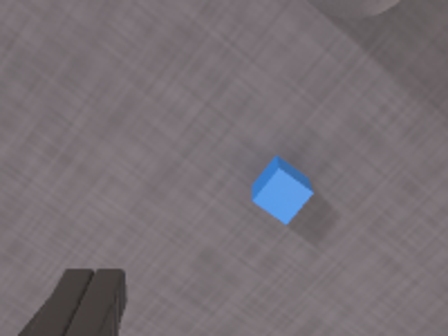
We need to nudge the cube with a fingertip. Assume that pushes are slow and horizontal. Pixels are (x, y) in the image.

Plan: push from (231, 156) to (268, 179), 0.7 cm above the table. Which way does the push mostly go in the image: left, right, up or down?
right

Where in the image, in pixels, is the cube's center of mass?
(281, 189)

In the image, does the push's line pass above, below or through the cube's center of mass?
Through it

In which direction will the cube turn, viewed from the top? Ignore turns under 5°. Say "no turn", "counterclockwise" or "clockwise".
no turn
